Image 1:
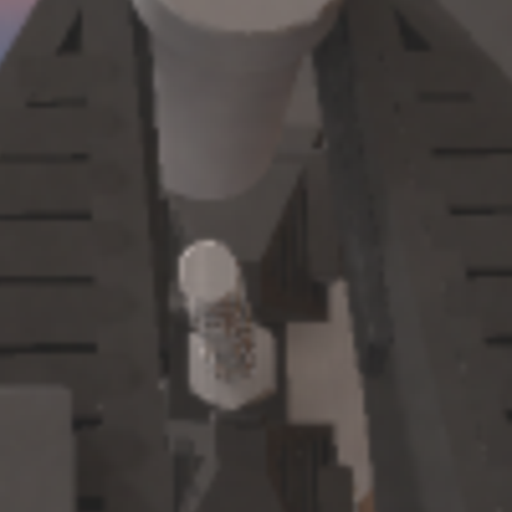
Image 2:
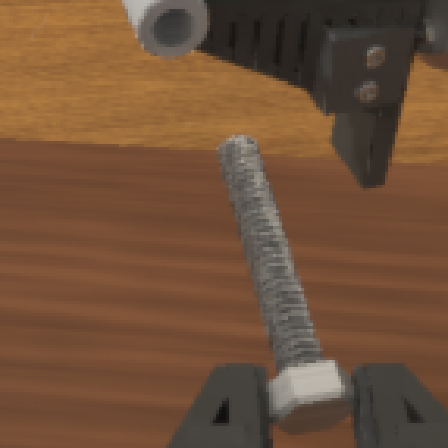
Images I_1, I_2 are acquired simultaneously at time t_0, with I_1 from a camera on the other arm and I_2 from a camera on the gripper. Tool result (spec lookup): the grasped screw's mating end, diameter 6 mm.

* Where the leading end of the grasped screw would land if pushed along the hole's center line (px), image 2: [187, 39]
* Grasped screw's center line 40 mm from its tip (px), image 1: [232, 365]
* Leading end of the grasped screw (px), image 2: [237, 148]
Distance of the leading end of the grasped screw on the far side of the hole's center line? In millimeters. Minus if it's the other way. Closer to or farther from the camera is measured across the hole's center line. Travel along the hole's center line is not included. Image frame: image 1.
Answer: -1
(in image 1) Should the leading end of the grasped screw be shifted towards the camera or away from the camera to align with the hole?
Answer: Away
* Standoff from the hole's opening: 28 mm
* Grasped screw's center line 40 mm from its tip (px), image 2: [313, 408]
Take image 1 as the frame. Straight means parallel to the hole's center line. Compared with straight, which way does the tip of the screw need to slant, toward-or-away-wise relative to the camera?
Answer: Away from the camera
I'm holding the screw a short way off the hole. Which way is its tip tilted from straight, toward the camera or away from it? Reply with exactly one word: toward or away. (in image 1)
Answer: toward
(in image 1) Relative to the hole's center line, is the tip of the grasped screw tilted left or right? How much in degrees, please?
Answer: Left, 8°
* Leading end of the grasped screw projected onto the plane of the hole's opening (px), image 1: [236, 157]
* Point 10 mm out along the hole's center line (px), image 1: [195, 177]
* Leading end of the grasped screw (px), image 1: [208, 271]
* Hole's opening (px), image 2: [173, 28]
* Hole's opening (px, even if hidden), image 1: [204, 131]
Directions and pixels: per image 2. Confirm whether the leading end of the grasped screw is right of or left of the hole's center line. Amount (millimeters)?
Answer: Right, 1 mm
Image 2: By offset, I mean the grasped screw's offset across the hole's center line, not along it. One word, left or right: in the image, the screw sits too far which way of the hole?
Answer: right
